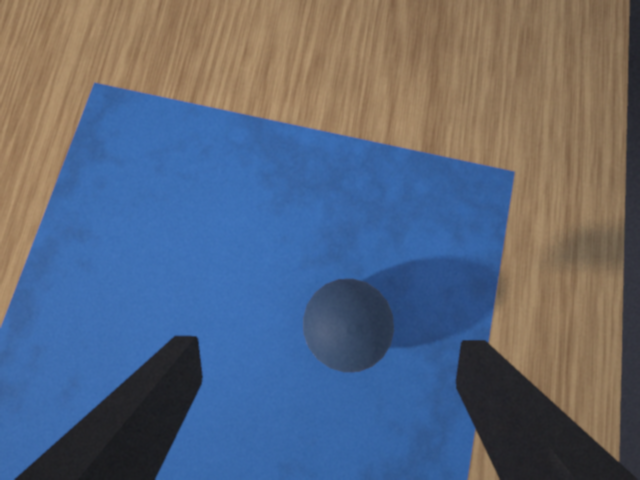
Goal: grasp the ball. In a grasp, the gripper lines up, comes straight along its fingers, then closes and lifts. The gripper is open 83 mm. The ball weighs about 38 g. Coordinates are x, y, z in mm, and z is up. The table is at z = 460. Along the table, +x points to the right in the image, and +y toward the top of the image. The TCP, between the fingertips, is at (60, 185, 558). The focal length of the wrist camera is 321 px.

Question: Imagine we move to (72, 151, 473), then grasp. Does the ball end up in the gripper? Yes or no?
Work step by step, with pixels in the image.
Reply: Open fingertips: (276, 390) and (423, 393)
Their height above the table: 13 mm
Way in: clear.
Between the pads: nothing. They close 7 mm to the side of it.
Answer: No

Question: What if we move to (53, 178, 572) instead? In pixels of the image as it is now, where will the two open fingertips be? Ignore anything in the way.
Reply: (154, 396) and (454, 402)

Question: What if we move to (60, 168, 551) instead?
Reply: (205, 406) and (453, 411)

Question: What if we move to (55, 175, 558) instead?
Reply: (183, 390) and (443, 395)

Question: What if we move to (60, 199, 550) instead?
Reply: (211, 311) and (446, 314)
